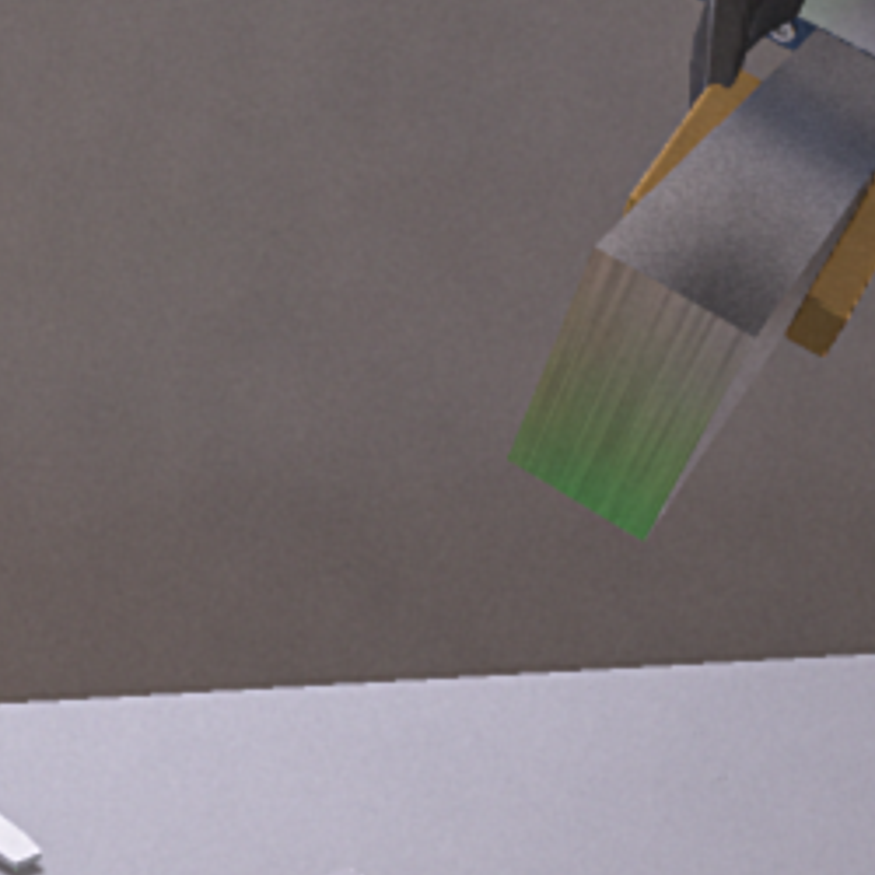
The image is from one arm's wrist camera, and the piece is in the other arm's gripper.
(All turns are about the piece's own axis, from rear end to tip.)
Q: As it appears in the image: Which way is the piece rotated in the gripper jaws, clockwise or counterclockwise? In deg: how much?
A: 0 deg
